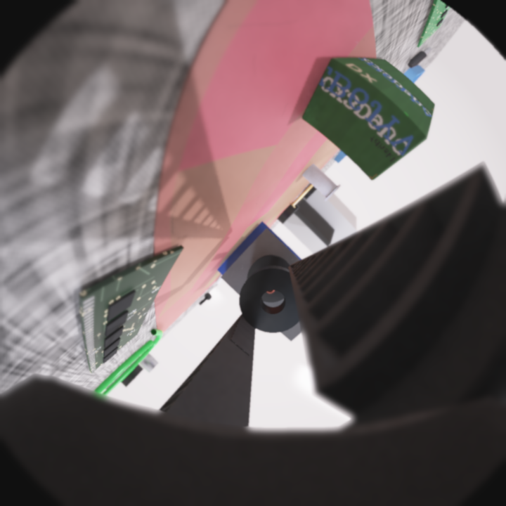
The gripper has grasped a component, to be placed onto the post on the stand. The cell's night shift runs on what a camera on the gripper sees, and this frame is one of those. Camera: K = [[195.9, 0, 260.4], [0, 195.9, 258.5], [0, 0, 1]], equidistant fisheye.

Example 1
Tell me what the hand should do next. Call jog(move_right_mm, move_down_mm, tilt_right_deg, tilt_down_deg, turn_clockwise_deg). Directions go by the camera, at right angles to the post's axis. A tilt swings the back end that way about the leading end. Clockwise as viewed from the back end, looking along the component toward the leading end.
jog(-2.5, -3.7, 0, 0, 0)
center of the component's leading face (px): [273, 296]
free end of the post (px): [269, 288]
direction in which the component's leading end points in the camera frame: [0.07, -0.09, 0.99]
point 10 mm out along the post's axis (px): [269, 292]
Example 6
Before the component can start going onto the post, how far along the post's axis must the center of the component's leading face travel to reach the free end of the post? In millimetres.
Can't tell exactly from nearly end-on: probably 0 to 14 mm. A side view would help.
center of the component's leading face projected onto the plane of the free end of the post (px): [273, 293]
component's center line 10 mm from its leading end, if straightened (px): [272, 300]
